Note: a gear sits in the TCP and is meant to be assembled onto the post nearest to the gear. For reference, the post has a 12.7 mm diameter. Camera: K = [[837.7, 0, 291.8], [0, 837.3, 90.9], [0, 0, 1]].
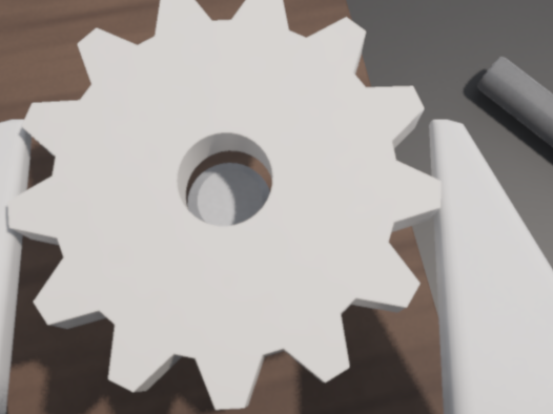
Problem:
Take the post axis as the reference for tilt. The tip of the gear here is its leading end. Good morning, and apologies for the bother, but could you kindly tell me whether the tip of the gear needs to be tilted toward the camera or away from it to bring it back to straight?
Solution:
Toward
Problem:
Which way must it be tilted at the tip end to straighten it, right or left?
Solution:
left
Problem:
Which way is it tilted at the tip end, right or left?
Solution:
right
